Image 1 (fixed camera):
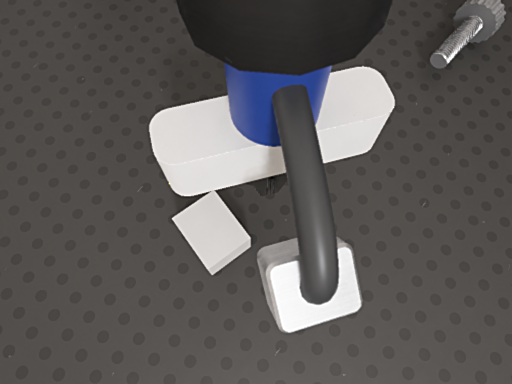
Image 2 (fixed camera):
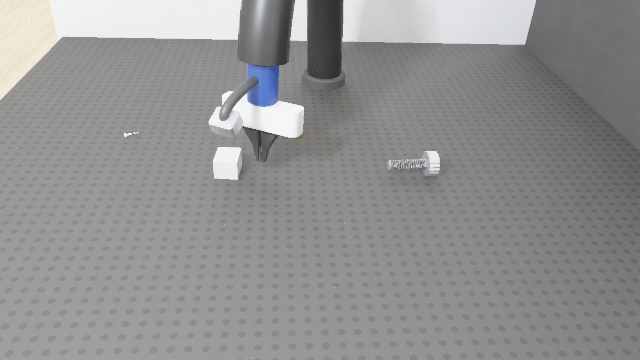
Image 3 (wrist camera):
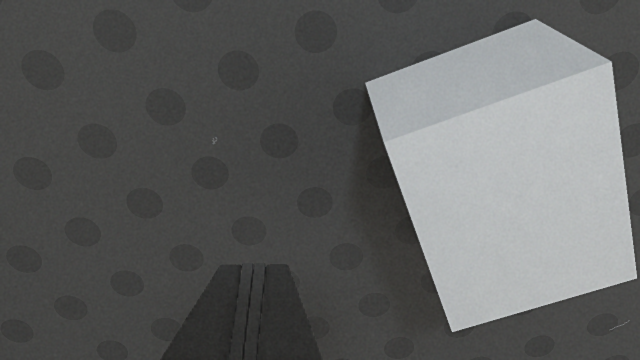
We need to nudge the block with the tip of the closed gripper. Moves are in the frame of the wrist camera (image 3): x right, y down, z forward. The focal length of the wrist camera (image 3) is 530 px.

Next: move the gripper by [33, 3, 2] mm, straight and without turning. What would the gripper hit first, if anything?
The block

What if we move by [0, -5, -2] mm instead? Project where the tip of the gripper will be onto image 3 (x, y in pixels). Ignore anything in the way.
[253, 250]

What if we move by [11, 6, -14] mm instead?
[308, 324]

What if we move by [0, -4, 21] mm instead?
[265, 241]
